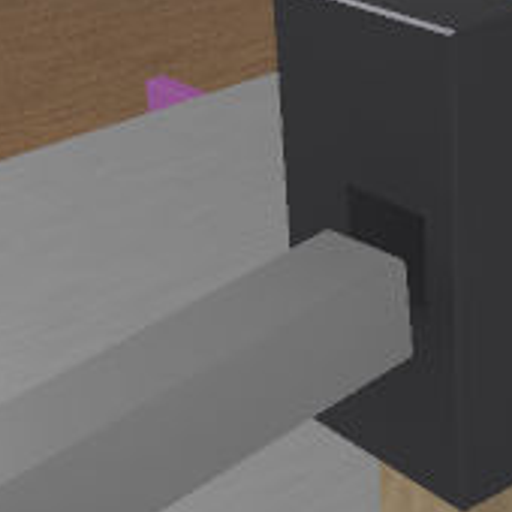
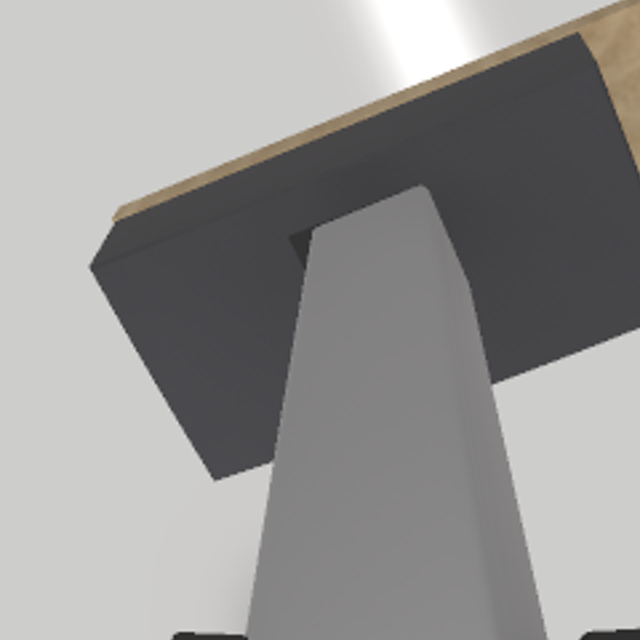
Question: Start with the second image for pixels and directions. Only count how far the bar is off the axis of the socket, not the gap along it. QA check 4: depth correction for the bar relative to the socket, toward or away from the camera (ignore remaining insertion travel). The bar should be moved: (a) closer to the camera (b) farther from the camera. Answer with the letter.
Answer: b
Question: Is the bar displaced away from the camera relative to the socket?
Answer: No
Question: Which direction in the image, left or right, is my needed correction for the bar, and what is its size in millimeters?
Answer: Left, 3 mm
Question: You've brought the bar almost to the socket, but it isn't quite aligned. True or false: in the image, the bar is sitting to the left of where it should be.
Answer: False
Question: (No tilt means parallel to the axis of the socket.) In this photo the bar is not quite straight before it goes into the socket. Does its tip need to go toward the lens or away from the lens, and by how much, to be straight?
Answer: Toward the lens, 5.8°
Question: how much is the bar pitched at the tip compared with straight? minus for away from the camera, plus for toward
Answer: -5.8°
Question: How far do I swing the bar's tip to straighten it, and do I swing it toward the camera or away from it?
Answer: 5.8°, toward the camera
